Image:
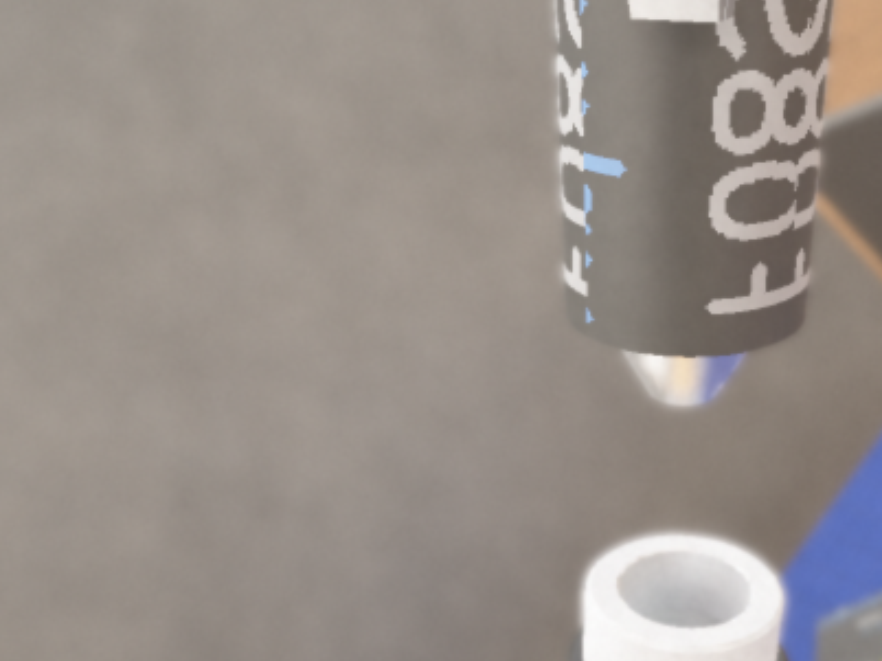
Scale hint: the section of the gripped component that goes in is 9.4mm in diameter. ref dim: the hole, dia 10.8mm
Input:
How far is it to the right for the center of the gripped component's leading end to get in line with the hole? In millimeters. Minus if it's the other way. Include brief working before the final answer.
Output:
Tip at (682, 390), hole at (685, 586)
Gap along the axis ≈ 16.6 mm
Pushed straight in, it lands at (669, 577)
Its miss has a component of 16.9 px to the left
Scale that way ≈ 12.34 px/mm
Offset = 16.9 / 12.34 = 1.4 mm
Answer: 1.4
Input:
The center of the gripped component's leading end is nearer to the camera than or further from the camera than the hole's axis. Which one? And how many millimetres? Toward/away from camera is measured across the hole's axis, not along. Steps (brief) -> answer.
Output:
Tip at (682, 390), hole at (685, 586)
Gap along the axis ≈ 16.6 mm
Pushed straight in, it lands at (669, 577)
Its miss has a component of 7.7 px further from the camera
Scale that way ≈ 7.09 px/mm
Offset = 7.7 / 7.09 = 1.1 mm
Answer: 1.1 mm further
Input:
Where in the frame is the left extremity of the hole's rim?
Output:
(618, 580)
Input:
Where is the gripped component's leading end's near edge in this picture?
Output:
(681, 406)
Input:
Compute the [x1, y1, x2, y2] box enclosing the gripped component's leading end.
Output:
[648, 376, 717, 406]
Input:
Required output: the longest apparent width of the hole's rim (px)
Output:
133
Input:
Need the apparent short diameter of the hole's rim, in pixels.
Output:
77
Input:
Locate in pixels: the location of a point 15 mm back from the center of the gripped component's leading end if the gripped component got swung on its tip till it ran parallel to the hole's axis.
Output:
(698, 183)
